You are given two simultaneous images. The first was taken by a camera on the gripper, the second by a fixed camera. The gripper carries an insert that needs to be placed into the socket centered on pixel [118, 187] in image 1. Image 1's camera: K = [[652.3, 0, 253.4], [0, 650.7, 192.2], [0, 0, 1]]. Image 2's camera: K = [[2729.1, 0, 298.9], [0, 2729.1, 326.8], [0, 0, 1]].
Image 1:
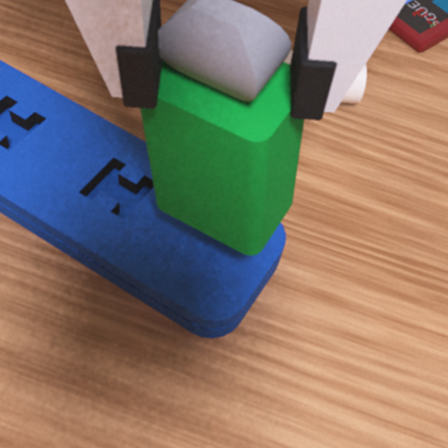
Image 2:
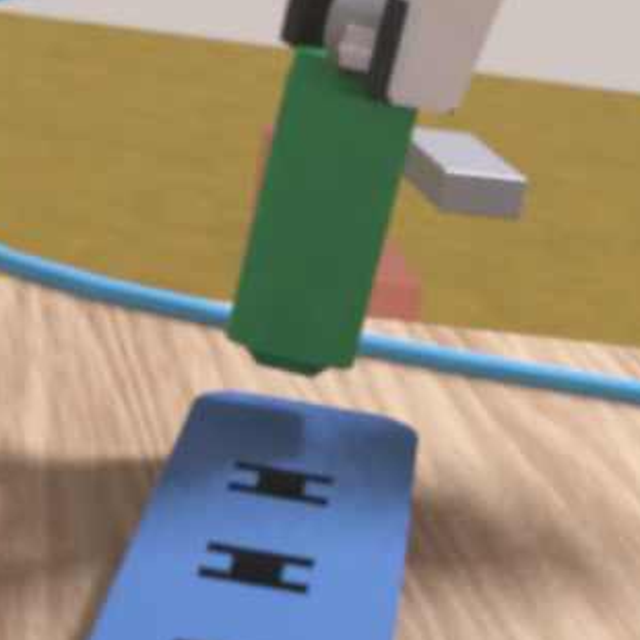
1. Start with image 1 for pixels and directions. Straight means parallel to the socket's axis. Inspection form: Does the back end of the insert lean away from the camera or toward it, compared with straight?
The back end leans 1.9° toward the camera.
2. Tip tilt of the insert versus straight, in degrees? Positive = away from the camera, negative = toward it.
+1.9°
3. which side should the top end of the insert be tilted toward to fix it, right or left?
right
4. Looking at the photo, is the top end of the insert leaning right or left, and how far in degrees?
Left, 6.0°
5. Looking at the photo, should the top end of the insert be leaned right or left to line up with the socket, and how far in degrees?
Right, 6.0°
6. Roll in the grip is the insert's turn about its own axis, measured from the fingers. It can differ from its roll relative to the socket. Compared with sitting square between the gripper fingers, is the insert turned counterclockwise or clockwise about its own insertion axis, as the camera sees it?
Clockwise
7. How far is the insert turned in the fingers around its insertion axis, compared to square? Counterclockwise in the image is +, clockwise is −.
-28.8°
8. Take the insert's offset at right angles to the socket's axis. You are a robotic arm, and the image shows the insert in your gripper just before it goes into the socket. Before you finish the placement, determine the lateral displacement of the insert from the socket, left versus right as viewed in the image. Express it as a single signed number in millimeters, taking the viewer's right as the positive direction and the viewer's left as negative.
+29.8 mm
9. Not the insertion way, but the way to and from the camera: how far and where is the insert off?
15.0 mm too close to the camera
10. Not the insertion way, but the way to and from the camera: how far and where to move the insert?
15.0 mm farther from the camera
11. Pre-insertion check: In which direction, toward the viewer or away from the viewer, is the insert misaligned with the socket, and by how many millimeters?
Toward the viewer, 15.0 mm
